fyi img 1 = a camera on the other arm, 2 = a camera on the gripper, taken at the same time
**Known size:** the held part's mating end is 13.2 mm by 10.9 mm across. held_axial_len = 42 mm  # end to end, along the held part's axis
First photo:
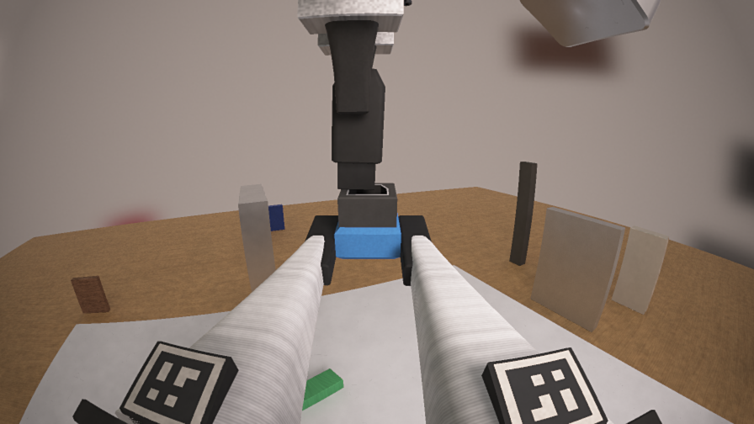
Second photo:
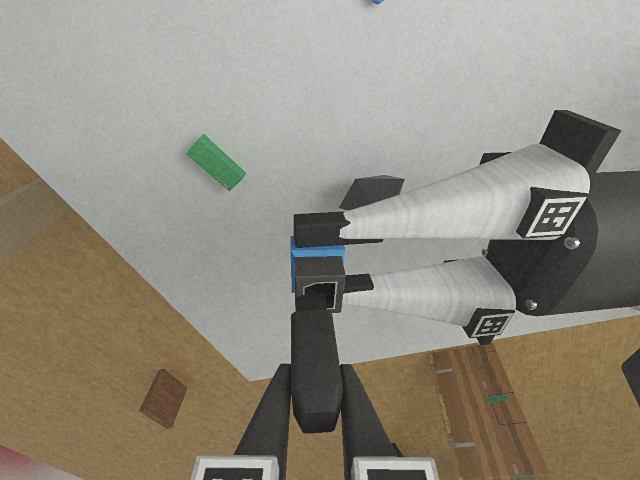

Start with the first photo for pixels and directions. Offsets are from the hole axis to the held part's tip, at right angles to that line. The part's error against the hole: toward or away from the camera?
Away

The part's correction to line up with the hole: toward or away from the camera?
Toward

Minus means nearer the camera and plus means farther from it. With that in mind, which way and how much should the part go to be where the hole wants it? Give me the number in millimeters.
-3.6 mm

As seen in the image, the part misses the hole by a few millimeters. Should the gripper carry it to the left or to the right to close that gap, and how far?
To the right, 4.1 mm

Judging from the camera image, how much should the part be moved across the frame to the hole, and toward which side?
4.1 mm toward the right

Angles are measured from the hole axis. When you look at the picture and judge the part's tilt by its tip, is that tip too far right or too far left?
The tip is too far left.

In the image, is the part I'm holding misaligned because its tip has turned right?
No
